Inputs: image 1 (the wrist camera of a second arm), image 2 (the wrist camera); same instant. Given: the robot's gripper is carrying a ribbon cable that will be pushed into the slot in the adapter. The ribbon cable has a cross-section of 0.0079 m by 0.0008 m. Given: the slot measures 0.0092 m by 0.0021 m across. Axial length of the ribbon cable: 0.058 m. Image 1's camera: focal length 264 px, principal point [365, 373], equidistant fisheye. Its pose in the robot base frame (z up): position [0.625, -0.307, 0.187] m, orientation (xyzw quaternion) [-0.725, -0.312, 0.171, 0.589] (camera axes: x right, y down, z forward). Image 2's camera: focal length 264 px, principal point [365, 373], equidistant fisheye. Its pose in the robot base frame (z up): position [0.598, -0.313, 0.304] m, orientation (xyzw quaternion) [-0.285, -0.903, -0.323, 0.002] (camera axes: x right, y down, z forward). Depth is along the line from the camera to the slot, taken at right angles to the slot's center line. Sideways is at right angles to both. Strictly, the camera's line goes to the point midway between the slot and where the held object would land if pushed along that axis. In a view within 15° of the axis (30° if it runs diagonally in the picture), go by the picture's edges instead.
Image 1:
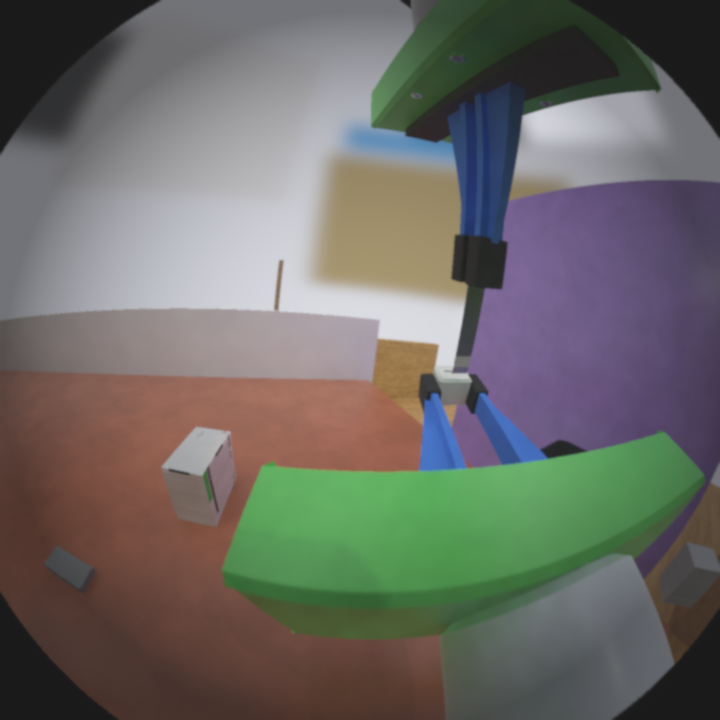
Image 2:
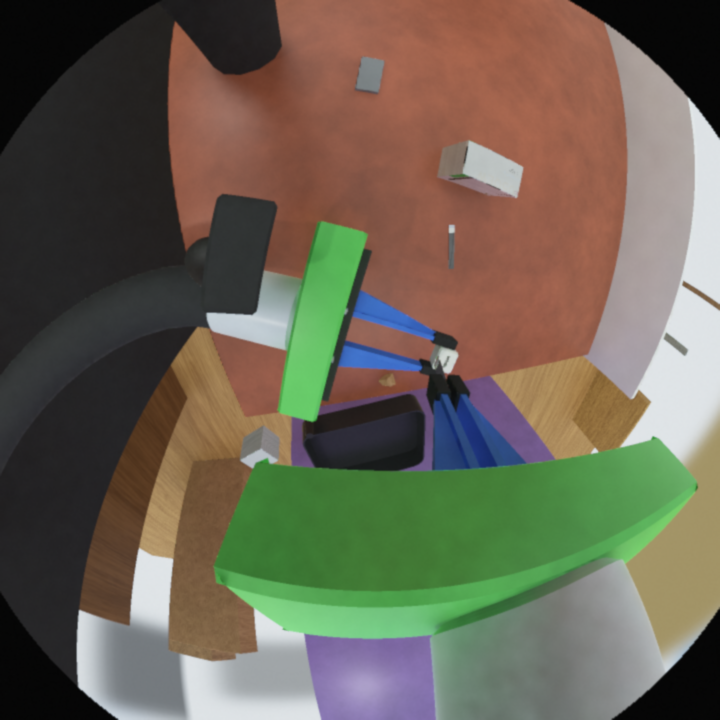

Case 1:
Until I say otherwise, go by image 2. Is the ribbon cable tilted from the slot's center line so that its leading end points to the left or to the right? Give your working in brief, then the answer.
Leading end at [436, 360]
20 mm back along its center line: [439, 370]
If it were straight, that would be at [441, 372]
The difference has a component of 1.4 px to the left
At about 1.52 px/mm, that's 1.4 / 1.52 = 0.9 mm
Its rear end leans asin(0.9 / 20) = 3° that way, so its leading end points to the right
Answer: right
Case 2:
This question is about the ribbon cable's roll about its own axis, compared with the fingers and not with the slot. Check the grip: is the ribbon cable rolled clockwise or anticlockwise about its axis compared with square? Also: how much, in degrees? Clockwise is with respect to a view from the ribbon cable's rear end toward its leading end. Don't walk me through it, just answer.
clockwise, 14 degrees
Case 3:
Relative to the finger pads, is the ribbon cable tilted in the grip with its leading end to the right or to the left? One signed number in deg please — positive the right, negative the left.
8
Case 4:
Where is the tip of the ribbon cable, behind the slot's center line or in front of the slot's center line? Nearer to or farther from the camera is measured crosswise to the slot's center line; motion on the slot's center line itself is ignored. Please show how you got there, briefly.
Image 2: leading end at [436, 360], slot at [446, 361]
Image 1: leading end at [459, 373], slot at [452, 371]
Let g be the gap along the axis, d the offset away from image 2's camera, and s the offset to the right in image 2
s ≈ -6.2 mm
In image 2 it looks -4.3 mm out along the axis: 0.43 g + 0.9 d + 0.03 s = -4.3
In image 1 it looks -0.2 mm out along the axis: 0.87 g + 0.46 d + 0.18 s = -0.2
Solving: g = 4.6 mm, d = -6.8 mm
Answer: in front
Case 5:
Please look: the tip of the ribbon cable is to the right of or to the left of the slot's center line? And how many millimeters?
left, 6.2 mm
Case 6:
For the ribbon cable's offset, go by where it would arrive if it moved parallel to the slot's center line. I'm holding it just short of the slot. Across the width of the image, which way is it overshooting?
To the left.
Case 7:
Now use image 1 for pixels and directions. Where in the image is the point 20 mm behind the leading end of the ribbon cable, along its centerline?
[467, 337]
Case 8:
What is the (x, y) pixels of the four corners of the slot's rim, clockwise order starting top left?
[444, 370], [460, 370], [461, 372], [445, 372]
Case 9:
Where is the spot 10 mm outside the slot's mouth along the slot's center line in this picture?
[456, 354]
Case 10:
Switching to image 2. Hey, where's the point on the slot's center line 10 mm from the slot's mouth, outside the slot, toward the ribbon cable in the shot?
[449, 367]
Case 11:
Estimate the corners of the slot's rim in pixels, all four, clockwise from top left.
[447, 356], [450, 356], [445, 367], [442, 366]
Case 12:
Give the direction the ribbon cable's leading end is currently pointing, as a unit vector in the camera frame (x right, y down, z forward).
[0.16, -0.37, 0.91]
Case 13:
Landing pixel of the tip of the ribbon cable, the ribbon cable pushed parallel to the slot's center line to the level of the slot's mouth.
[435, 358]
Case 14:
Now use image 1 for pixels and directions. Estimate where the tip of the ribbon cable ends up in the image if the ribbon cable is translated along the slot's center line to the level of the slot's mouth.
[457, 381]
